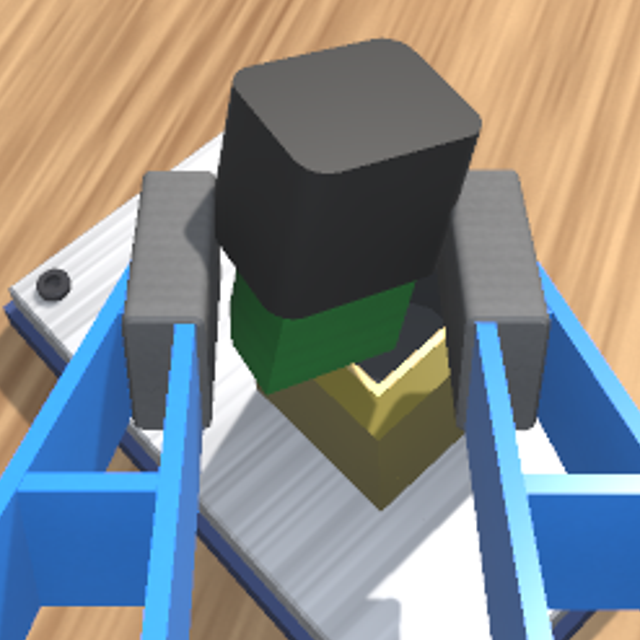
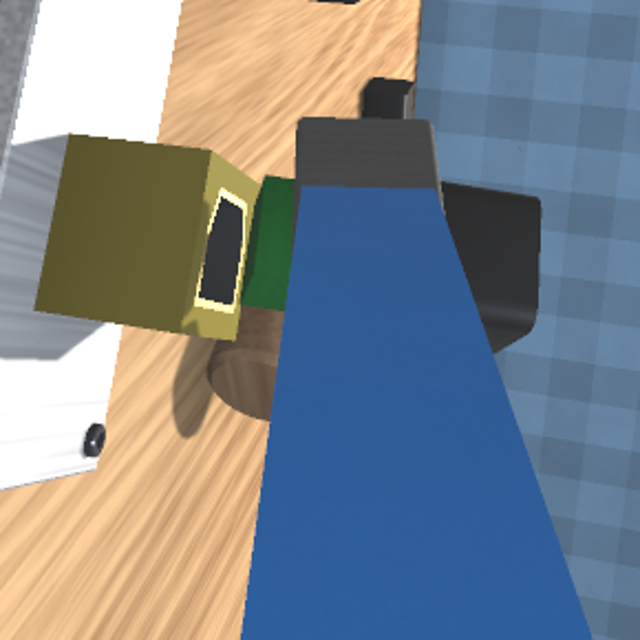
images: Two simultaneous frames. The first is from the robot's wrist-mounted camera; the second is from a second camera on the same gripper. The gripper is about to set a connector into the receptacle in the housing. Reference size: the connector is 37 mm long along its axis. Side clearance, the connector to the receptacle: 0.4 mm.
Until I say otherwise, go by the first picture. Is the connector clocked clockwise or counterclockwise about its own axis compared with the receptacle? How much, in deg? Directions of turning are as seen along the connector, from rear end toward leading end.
Clockwise, 12 degrees

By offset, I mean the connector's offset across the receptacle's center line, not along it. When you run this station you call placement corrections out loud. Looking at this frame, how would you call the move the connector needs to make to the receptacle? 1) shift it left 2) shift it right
2

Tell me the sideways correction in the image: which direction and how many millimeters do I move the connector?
Right, 11.7 mm

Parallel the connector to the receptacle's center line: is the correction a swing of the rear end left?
Yes

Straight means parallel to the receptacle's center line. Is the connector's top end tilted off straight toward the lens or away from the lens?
Away from the lens, 12 degrees.

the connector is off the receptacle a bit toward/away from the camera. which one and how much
toward, 8.2 mm

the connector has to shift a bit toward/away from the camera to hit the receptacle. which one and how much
away, 8.2 mm
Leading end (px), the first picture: (301, 331)
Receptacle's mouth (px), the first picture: (390, 302)
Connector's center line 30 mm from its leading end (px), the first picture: (345, 149)
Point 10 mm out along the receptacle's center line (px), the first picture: (389, 261)
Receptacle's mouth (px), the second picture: (224, 252)
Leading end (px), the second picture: (252, 238)
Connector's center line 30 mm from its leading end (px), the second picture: (462, 271)
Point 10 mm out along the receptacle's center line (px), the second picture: (288, 261)
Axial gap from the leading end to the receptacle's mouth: 7.7 mm
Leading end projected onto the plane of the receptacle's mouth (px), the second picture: (199, 231)
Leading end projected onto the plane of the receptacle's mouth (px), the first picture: (305, 361)

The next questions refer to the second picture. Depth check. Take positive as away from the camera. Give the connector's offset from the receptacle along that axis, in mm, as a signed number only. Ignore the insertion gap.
-14.1

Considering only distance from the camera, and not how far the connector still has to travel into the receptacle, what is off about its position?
It is too close to the camera

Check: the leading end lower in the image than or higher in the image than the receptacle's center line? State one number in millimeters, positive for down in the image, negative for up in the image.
-2.5

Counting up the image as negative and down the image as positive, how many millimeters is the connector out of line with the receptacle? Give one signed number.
-2.5 mm

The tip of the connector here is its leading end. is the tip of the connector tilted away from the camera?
no
